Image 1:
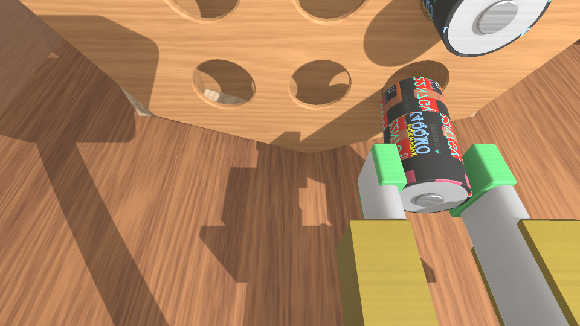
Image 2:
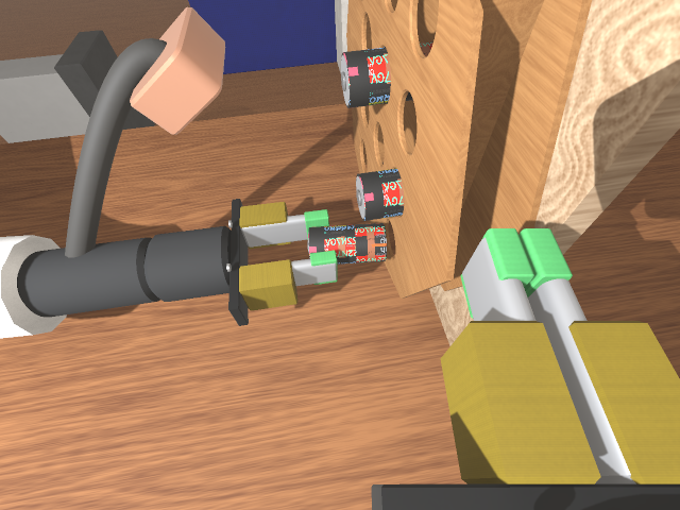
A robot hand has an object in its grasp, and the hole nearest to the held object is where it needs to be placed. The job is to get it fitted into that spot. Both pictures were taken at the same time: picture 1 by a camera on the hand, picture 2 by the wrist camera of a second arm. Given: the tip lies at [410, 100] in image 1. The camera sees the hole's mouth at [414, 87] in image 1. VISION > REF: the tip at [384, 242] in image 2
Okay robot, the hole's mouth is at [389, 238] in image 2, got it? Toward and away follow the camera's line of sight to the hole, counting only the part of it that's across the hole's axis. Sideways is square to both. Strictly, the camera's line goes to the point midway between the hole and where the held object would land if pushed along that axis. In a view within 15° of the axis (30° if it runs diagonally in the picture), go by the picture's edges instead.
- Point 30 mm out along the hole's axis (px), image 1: [434, 140]
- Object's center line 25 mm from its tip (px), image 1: [418, 143]
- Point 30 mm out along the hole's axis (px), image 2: [345, 245]
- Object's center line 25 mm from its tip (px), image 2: [347, 244]
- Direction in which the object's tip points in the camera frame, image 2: [1.00, -0.06, 0.01]
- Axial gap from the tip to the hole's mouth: 3.2 mm
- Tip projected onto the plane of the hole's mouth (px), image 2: [388, 241]
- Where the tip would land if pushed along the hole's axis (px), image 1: [408, 95]
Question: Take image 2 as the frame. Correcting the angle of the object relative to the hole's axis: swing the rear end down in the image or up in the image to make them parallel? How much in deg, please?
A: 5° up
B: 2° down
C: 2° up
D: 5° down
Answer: D
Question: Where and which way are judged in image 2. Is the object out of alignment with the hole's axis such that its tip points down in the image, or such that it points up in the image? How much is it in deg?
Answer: 5° down
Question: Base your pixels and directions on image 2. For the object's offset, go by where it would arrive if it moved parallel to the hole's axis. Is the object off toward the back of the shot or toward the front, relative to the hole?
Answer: Toward the back
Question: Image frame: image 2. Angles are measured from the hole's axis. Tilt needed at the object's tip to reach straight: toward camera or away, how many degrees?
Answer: Away, 4°
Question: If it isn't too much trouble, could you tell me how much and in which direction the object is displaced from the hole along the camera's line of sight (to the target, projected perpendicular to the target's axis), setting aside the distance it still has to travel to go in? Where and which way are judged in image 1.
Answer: 2.9 mm away from the camera
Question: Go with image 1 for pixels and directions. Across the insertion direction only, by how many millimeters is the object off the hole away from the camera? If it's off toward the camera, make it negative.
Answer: +2.9 mm
